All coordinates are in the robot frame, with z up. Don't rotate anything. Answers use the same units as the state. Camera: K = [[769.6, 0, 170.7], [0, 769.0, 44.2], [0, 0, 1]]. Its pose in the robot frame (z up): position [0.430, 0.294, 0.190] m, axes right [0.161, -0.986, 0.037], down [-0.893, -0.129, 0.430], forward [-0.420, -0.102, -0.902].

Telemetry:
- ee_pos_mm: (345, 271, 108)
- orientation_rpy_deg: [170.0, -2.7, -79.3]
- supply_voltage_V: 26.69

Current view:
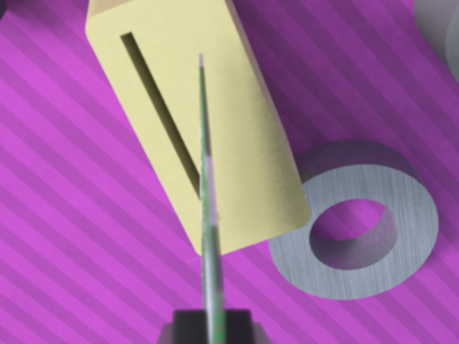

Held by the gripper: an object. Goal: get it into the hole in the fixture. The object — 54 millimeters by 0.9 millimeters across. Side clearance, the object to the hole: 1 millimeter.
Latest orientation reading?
[170.0, -2.7, -79.3]

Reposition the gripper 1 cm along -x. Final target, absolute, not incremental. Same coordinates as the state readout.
(335, 271, 108)
